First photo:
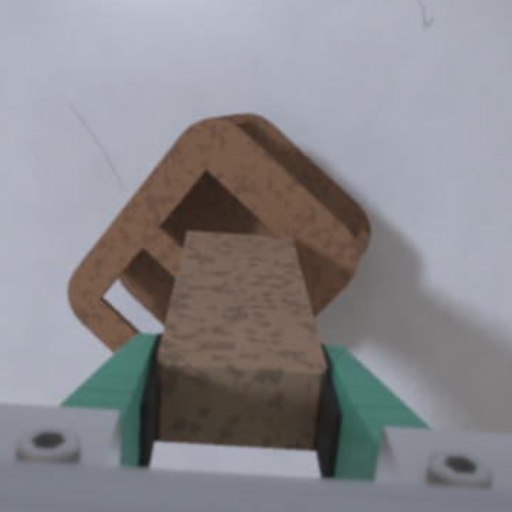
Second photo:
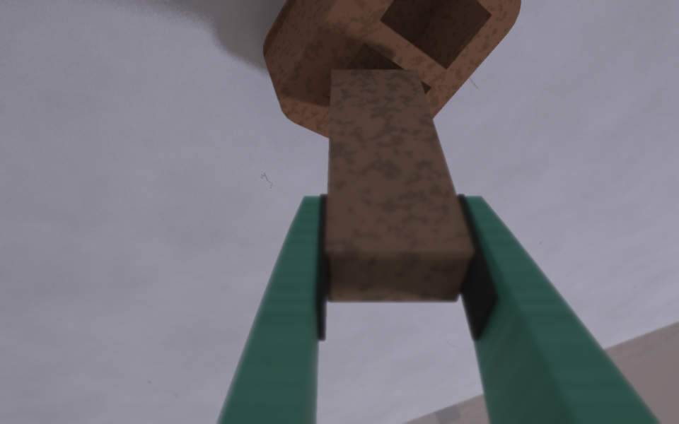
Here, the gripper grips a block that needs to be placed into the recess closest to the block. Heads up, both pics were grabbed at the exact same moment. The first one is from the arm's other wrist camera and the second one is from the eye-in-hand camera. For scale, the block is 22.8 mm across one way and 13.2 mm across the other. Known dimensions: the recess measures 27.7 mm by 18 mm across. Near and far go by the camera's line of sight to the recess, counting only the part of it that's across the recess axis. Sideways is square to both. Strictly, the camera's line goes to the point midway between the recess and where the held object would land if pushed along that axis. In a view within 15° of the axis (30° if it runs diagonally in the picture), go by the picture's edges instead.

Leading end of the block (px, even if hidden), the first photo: [237, 262]
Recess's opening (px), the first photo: [226, 240]
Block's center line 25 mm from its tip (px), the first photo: [238, 302]
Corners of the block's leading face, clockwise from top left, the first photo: [190, 233], [288, 240], [283, 290], [188, 284]
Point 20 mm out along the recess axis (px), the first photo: [198, 260]
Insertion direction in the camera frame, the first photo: [0.26, -0.27, 0.93]
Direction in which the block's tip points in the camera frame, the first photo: [0.00, -0.34, 0.94]
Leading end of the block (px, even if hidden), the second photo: [372, 91]
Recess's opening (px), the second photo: [380, 92]
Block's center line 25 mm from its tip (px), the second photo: [379, 142]
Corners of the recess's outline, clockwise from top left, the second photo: [364, 42], [431, 87], [393, 132], [326, 97]
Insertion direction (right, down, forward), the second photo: [-0.27, -0.70, 0.66]
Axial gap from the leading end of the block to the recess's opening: 5 mm
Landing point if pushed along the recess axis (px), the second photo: [367, 83]
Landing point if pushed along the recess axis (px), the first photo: [243, 257]
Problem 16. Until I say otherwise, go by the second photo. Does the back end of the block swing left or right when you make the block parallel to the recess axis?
Right
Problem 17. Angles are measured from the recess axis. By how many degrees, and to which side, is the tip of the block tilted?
12° to the right
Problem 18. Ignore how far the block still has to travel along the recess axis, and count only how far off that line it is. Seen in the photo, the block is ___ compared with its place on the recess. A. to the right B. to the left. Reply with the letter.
B
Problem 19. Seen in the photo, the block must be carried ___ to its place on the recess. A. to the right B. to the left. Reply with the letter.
A
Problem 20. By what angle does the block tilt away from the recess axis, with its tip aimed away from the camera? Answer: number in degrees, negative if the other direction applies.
11
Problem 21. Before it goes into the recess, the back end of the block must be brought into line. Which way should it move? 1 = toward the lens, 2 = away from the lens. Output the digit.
2
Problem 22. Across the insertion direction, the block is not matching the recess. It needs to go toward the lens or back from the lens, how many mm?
Back from the lens, 5 mm.
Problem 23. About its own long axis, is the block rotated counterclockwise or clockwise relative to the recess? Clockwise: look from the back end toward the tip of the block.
Counterclockwise
